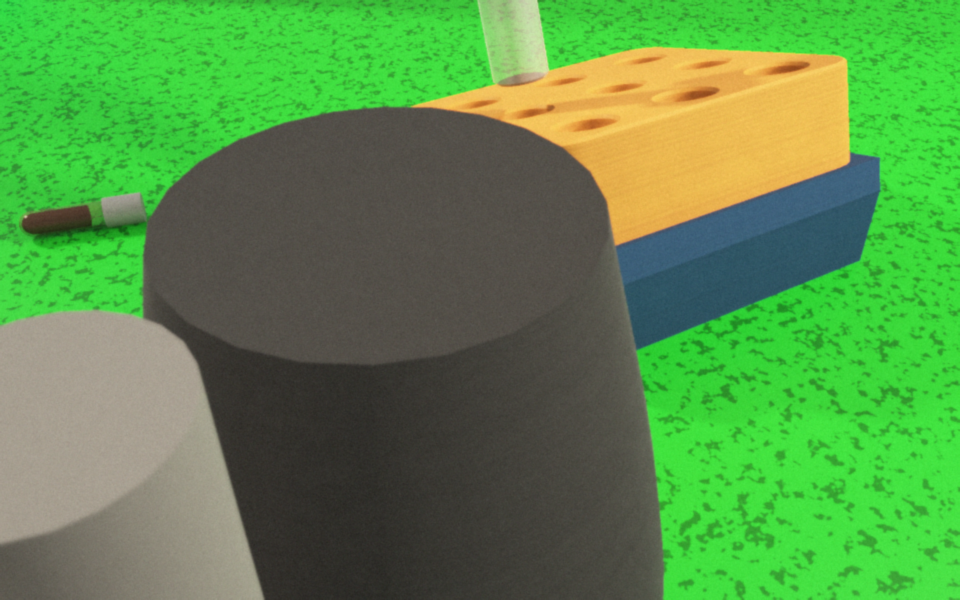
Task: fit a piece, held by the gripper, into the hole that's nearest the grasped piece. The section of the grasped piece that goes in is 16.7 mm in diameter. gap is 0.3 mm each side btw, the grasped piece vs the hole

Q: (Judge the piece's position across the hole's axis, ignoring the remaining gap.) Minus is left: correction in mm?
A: -0.8 mm

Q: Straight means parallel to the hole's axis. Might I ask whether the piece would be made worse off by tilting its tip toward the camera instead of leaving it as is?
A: No

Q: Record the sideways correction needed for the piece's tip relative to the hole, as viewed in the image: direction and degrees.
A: Left, 2°

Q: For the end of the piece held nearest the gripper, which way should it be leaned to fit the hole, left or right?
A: right
